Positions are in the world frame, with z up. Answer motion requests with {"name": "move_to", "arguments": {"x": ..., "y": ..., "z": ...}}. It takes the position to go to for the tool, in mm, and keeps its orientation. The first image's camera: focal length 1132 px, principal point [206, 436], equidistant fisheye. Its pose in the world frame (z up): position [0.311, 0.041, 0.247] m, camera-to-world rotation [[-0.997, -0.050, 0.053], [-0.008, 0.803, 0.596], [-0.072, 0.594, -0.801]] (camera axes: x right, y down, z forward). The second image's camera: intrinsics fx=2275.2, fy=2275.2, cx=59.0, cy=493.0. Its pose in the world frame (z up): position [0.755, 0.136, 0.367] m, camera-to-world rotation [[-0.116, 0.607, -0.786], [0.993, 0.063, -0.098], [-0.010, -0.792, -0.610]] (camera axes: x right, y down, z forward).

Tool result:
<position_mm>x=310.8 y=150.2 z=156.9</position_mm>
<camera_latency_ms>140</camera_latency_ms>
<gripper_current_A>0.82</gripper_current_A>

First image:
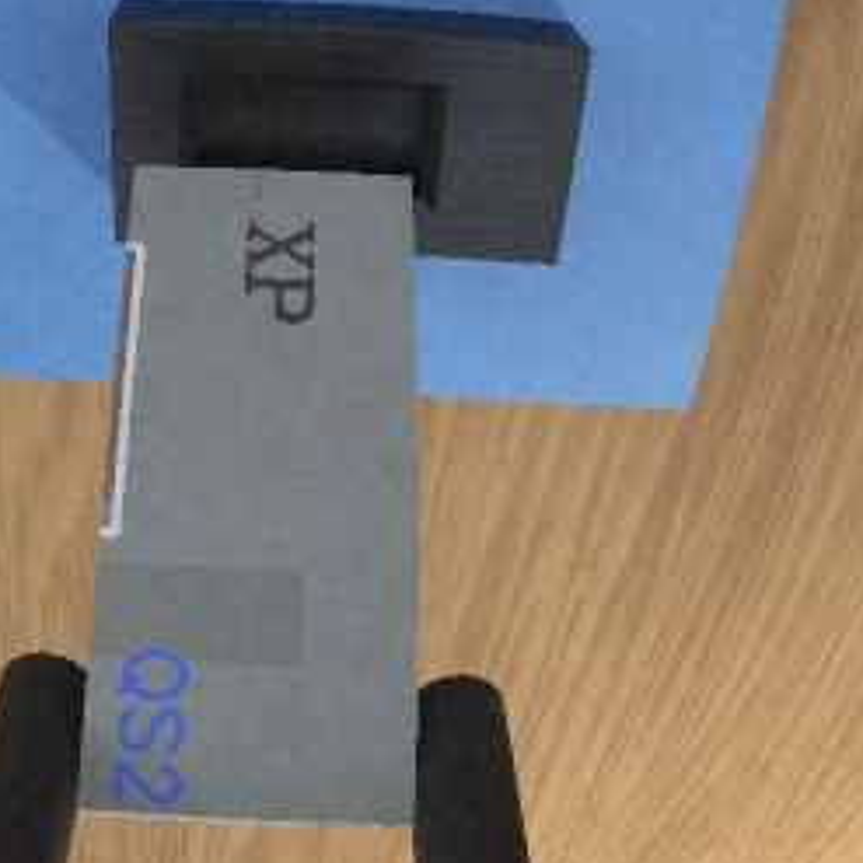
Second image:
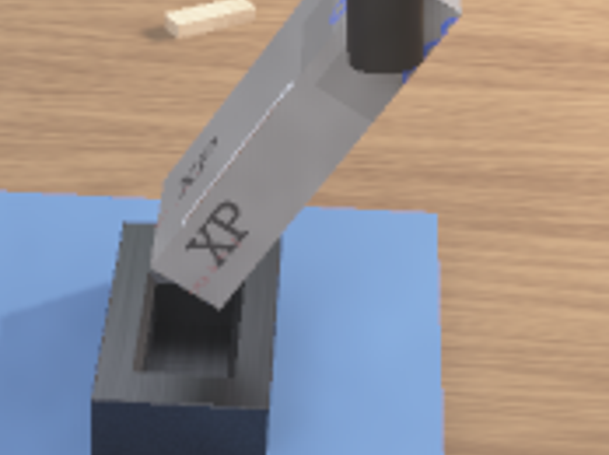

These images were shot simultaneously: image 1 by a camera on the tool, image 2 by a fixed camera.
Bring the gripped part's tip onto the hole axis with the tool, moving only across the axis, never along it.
{"name": "move_to", "arguments": {"x": 304.8, "y": 150.3, "z": 156.9}}
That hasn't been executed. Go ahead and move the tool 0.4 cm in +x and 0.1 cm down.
{"name": "move_to", "arguments": {"x": 314.8, "y": 150.2, "z": 155.9}}
